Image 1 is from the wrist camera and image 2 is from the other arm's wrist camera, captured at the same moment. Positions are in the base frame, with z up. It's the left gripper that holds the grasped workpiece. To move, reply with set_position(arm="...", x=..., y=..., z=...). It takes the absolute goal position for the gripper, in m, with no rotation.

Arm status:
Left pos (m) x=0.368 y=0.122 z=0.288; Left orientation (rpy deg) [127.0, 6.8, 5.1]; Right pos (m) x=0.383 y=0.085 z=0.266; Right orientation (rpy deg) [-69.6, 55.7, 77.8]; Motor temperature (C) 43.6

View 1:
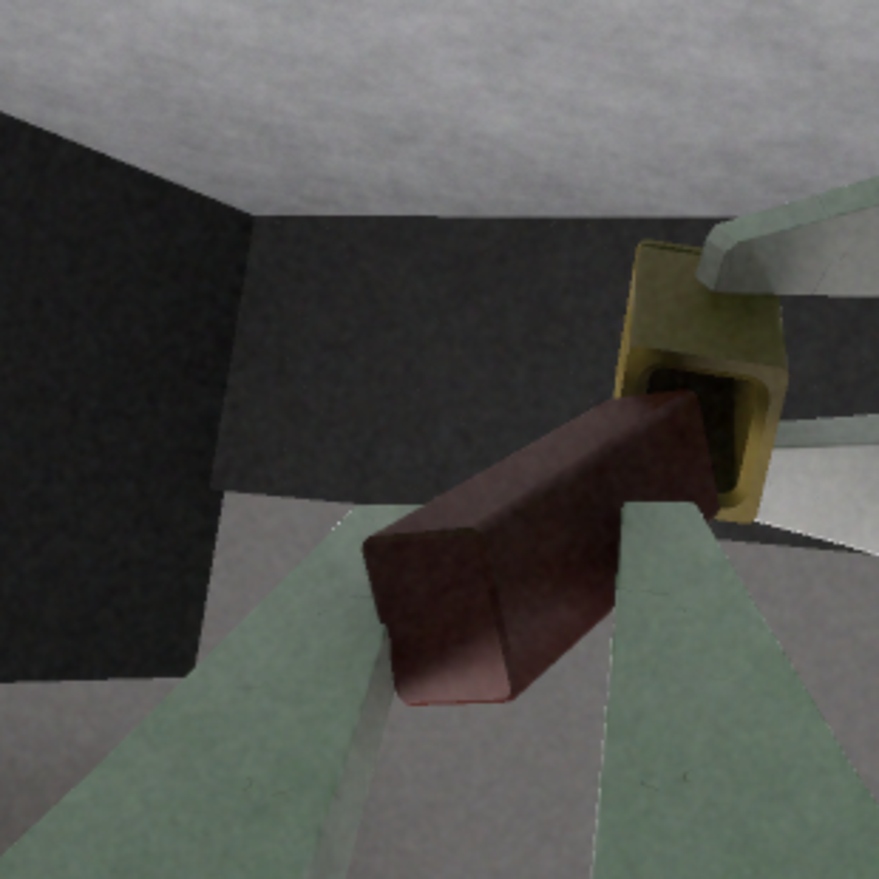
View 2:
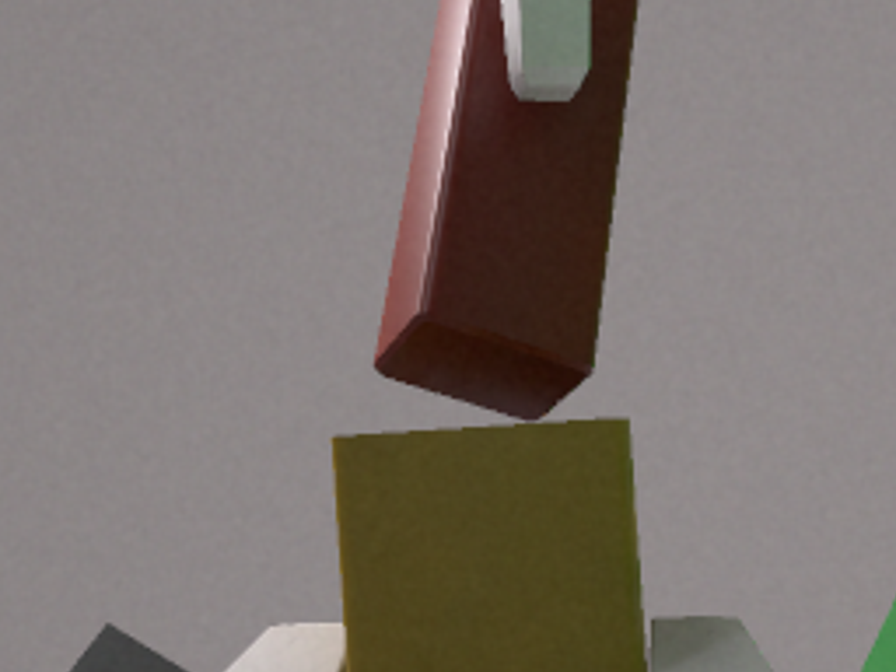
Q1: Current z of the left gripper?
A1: 0.288 m
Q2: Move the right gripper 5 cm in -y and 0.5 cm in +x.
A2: set_position(arm="right", x=0.388, y=0.035, z=0.266)
